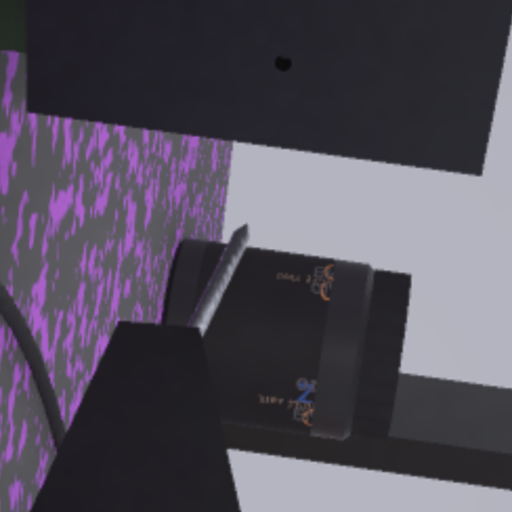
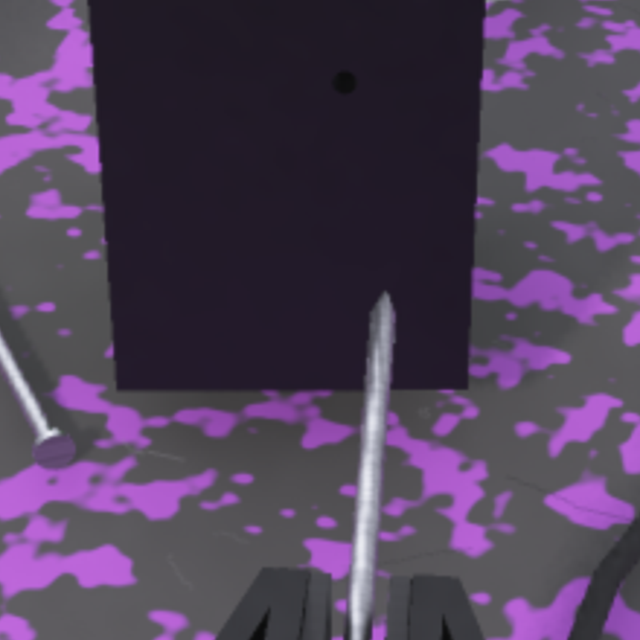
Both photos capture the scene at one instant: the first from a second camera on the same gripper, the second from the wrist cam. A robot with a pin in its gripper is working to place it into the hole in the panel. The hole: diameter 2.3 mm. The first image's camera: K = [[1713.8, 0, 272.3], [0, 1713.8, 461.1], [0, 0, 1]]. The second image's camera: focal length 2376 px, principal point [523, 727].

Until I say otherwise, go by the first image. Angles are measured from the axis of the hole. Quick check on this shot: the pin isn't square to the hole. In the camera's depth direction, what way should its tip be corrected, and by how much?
Toward the camera, 5°

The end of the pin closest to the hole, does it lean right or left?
It leans right.

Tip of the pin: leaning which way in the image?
Right

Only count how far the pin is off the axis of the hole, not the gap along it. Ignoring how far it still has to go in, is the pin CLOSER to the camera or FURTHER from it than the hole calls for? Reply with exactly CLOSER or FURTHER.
FURTHER
